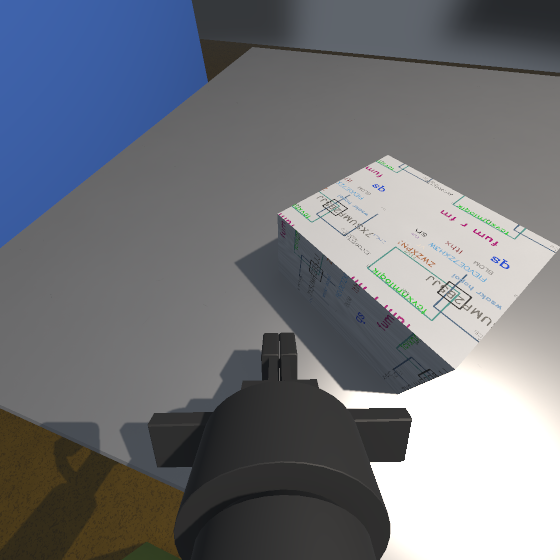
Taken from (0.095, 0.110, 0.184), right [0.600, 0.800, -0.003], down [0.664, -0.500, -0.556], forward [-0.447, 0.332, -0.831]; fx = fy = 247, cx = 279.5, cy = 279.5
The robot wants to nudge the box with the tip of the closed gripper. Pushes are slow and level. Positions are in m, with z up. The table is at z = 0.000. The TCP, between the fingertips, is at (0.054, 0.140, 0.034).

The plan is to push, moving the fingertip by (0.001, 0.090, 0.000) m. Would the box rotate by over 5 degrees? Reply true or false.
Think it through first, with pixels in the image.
The push goes from (279, 345) to (376, 275).
In the image, it goes mostly right.
The center of mass is at (392, 261).
The push's line passes through the center of mass.
Pushing right, through the center of mass, slides it with almost no turn.
Answer: false

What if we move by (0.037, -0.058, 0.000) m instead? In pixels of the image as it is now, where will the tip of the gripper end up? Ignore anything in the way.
(227, 477)

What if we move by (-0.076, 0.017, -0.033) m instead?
(244, 281)

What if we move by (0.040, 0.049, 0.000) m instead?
(381, 349)
